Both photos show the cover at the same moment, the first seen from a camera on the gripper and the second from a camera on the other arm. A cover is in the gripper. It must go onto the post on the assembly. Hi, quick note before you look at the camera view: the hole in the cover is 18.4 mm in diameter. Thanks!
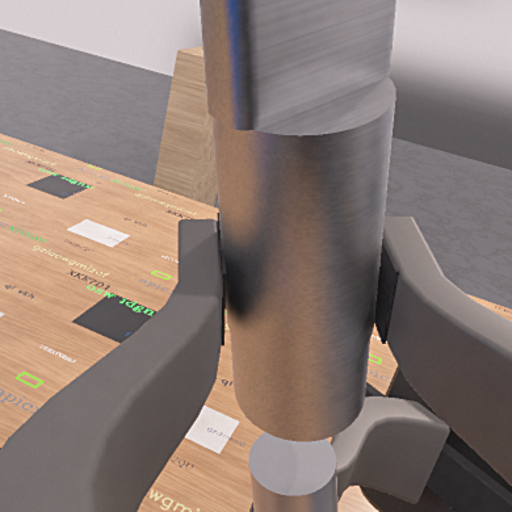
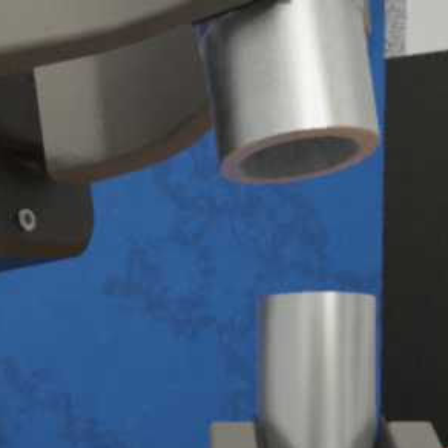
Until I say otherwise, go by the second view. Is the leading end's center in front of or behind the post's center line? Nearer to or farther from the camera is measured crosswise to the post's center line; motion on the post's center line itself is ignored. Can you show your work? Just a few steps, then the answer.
The second view: leading end at (298, 158), post at (315, 298)
The first view: leading end at (298, 386), post at (291, 458)
Let g be the gap along the axis, d the offset away from the second view's camera, and s the offset to the right in the second view
s ≈ -2.6 mm
In the second view it looks 21.0 mm out along the axis: 0.99 g - 0.1 d = 21.0
In the first view it looks 2.2 mm across the axis (right is positive): -0.89 d - 0.46 s = 2.2
Solving: g = 21.1 mm, d = -1.1 mm
Answer: in front
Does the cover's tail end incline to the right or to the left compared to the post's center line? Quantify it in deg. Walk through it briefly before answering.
Leading end at (298, 158)
20 mm back along its center line: (280, 29)
If it were straight, that would be at (298, 25)
The difference has a component of 18.4 px to the left
At about 6.69 px/mm, that's 18.4 / 6.69 = 2.8 mm
Its tail end leans asin(2.8 / 20) = 8° that way, so its leading end points to the right
Answer: 8° left
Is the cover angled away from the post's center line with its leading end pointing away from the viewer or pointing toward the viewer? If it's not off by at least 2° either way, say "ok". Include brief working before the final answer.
Leading end at (298, 158)
20 mm back along its center line: (280, 29)
If it were straight, that would be at (298, 25)
The difference has a component of 1.2 px away from the viewer
At about 2.94 px/mm, that's 1.2 / 2.94 = 0.4 mm
Its tail end leans asin(0.4 / 20) = 1° that way, so its leading end points toward the viewer
Answer: ok
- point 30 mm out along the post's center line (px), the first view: (283, 342)
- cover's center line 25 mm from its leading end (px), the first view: (299, 288)
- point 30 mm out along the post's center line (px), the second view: (315, 100)
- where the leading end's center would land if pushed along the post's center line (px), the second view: (298, 298)
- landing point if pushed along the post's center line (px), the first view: (303, 465)
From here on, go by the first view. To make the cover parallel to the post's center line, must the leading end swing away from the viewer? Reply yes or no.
no
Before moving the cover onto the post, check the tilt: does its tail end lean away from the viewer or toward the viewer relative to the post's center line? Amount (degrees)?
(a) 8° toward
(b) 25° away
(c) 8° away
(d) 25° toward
a
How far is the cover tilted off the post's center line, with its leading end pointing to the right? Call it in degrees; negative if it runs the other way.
-3
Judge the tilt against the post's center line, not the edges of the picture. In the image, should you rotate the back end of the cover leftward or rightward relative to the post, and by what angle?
Leftward, 3°
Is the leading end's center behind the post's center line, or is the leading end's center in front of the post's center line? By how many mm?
1.7 mm in front
